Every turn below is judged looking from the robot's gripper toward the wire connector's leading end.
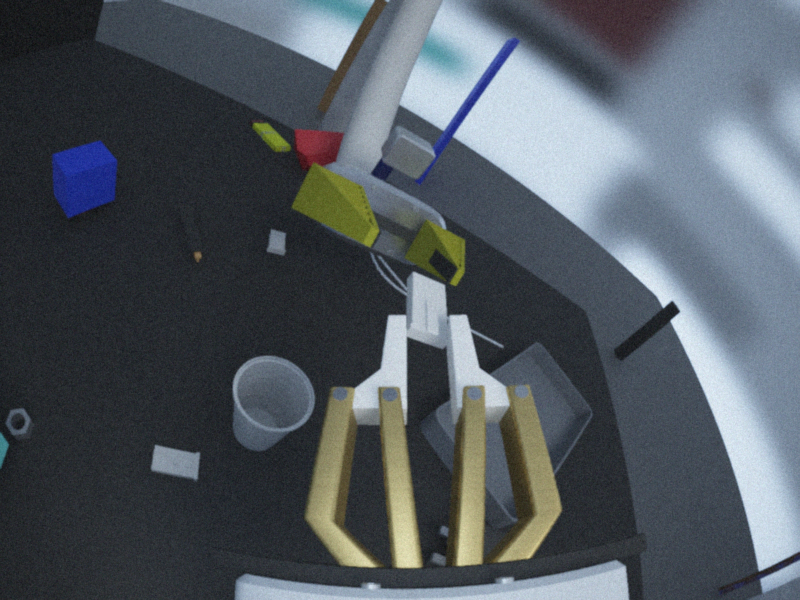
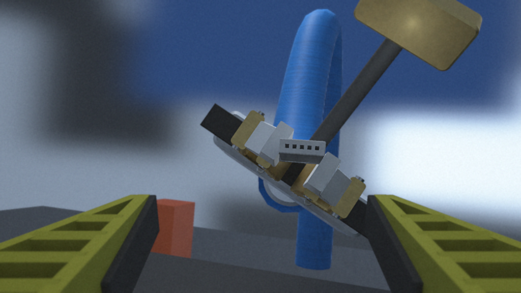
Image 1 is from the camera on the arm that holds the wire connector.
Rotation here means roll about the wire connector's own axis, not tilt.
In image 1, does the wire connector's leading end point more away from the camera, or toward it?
away

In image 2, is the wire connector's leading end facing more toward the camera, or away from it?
toward

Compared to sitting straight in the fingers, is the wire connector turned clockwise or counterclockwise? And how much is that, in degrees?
clockwise, 29°

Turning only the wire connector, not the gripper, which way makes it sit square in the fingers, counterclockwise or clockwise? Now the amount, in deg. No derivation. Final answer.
counterclockwise, 29°
